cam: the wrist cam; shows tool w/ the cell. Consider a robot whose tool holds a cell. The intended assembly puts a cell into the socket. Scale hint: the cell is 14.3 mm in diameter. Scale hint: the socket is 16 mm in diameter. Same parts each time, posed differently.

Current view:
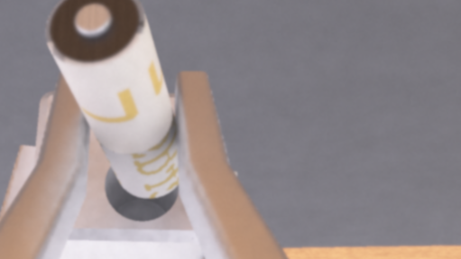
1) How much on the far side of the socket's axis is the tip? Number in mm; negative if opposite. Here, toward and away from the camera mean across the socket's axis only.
0

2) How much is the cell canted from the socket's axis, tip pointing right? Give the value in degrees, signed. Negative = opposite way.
11

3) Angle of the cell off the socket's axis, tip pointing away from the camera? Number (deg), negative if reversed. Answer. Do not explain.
-2

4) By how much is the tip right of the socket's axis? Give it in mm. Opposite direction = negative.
2

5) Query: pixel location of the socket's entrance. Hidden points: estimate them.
(141, 184)

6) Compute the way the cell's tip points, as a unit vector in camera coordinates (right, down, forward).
[0.17, 0.51, 0.84]

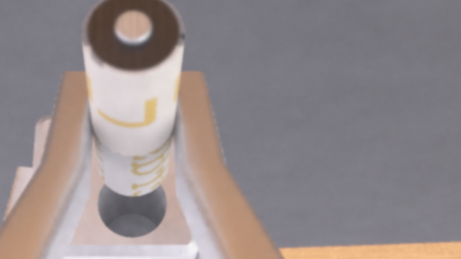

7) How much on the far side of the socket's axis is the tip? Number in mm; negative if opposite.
1

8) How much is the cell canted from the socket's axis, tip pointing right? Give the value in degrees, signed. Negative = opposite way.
0

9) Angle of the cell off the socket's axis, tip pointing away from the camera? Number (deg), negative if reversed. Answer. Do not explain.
0

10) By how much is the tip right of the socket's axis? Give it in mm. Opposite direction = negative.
0

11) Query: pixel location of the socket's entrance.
(132, 203)

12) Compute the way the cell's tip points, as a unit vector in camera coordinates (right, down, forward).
[-0.01, 0.49, 0.87]

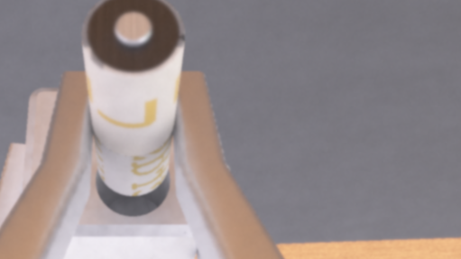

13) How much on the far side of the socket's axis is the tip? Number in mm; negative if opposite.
0

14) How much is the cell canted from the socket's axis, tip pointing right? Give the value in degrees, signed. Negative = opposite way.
0

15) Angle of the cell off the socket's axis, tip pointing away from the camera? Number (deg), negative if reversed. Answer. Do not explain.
0

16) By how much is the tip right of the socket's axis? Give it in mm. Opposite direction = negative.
0

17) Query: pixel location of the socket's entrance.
(132, 179)

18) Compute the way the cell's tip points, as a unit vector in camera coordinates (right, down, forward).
[-0.01, 0.48, 0.88]

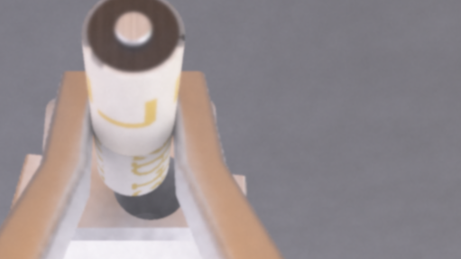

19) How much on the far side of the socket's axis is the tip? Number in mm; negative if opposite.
0

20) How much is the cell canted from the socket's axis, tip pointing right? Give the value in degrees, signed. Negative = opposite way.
0

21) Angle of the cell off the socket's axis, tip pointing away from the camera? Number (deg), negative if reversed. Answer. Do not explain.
6

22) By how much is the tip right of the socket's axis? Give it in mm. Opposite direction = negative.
-4

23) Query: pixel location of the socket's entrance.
(150, 184)

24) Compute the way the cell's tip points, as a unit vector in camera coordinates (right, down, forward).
[-0.01, 0.48, 0.88]
